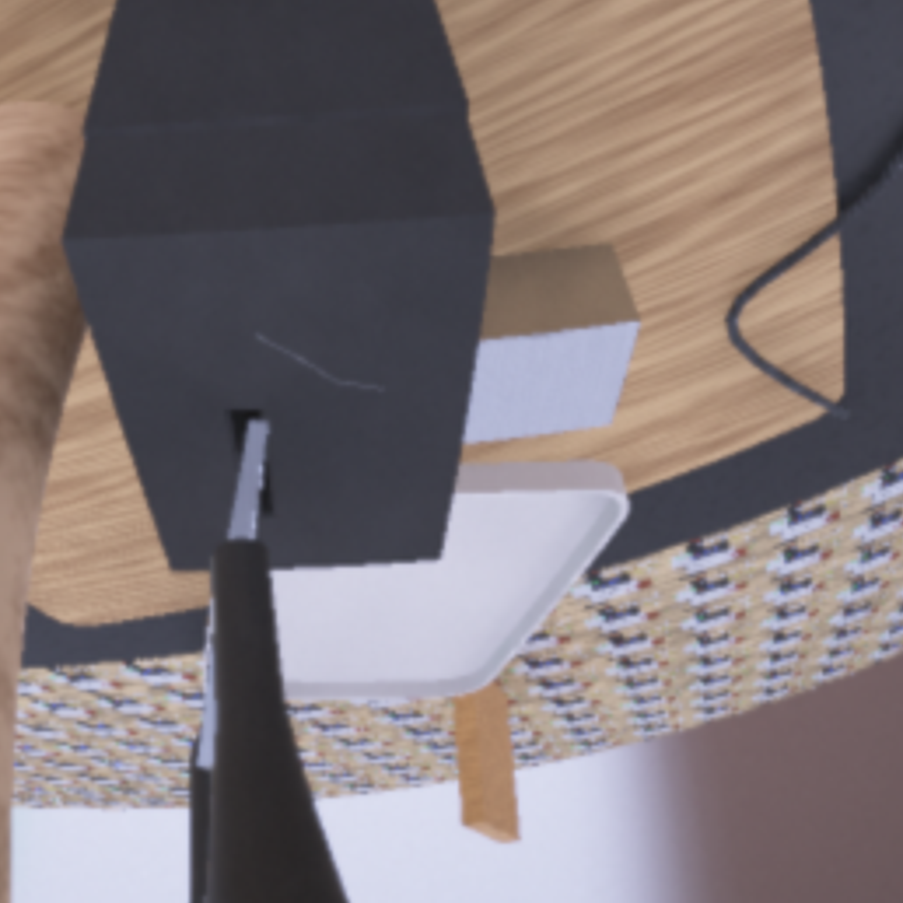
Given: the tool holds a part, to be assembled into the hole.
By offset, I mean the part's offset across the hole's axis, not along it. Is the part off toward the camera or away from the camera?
toward the camera

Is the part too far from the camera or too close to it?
Too close to the camera, by 2.2 mm.

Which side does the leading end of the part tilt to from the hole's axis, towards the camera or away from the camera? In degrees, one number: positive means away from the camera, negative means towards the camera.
+20

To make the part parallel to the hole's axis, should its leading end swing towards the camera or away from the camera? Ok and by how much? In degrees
20° towards

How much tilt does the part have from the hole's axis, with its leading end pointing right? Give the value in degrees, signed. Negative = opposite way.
+5

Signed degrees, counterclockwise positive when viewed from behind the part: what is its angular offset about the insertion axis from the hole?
-9

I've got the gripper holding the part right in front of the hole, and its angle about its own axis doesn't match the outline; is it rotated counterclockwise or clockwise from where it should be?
It's rotated 9° clockwise from where it should be.

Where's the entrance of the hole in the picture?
(253, 469)

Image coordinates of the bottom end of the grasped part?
(249, 498)

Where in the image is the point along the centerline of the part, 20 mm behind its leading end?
(229, 617)

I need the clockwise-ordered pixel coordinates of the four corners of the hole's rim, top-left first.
(229, 412), (259, 411), (273, 516), (247, 516)

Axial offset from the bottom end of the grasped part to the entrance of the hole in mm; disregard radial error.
5.7 mm

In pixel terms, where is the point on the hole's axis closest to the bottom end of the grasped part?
(252, 507)

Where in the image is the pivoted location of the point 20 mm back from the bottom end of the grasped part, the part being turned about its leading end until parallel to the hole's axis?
(245, 649)

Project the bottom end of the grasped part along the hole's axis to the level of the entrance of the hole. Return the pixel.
(250, 459)

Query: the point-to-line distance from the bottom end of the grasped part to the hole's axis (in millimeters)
2.2
